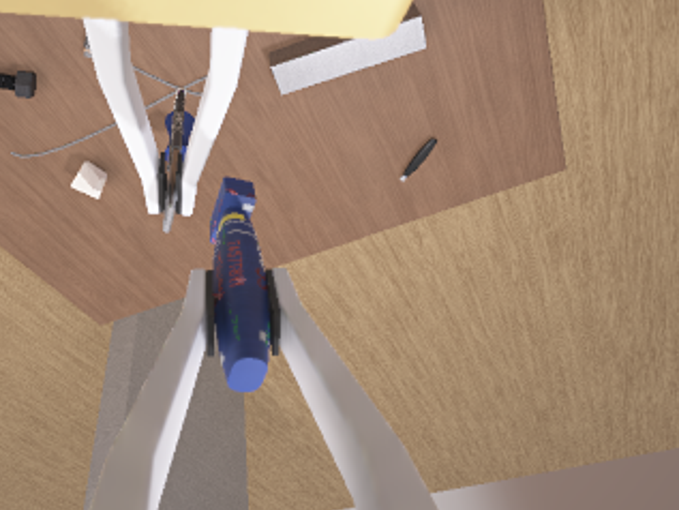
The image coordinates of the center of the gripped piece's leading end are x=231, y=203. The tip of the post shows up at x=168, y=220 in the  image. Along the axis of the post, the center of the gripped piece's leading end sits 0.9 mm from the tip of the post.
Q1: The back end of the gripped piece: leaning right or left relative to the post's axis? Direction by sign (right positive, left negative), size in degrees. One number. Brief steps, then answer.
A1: Leading end at x=231, y=203
50 mm back along its center line: x=238, y=286
If it were straight, that would be at x=237, y=294
The difference has a component of 1.5 px right
At about 3.05 px/mm, that's 1.5 / 3.05 = 0.5 mm
Its back end leans asin(0.5 / 50) = 1° that way, so its leading end points left
=> +1
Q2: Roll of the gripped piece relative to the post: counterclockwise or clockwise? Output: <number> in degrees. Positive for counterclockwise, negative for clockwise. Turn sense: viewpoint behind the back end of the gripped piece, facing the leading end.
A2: -2
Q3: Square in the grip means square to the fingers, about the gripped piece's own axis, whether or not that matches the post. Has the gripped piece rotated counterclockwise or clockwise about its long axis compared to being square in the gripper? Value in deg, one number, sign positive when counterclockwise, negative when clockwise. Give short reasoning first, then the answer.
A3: Across its leading end, its midline runs from x=216, y=200 to x=245, y=206
Square in the fingers, that would run from x=215, y=203 to x=246, y=203
So it's rolled about 15° clockwise
=> -15
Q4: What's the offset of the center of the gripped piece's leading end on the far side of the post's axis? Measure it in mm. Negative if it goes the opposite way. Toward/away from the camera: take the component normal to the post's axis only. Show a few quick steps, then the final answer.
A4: Leading end at x=231, y=203, post at x=168, y=220
Gap along the axis ≈ 0.9 mm
Pushed straight on, it lands at x=230, y=202
Its miss has a component of 18.8 px towards the camera
Scale that way ≈ 1.95 px/mm
Offset = 18.8 / 1.95 = 9.6 mm
=> -9.6
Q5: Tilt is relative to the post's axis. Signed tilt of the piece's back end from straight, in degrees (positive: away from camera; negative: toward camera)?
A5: -4°
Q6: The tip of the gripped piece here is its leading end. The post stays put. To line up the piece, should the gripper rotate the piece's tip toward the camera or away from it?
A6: Rotate the tip 4° toward the camera.
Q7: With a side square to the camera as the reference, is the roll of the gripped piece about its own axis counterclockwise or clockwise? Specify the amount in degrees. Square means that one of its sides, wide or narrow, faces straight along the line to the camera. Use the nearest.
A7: clockwise, 20°
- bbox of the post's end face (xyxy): [163, 207, 173, 232]
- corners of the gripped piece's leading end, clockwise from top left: x=223, y=175, x=253, y=181, x=237, y=230, x=209, y=224
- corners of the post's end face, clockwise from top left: x=169, y=207, x=173, y=208, x=167, y=232, x=163, y=232
